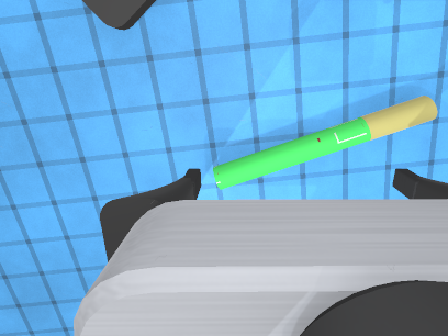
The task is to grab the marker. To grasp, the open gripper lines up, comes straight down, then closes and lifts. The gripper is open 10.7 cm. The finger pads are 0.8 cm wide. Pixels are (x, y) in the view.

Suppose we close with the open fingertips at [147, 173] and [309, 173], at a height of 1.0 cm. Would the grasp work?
No.
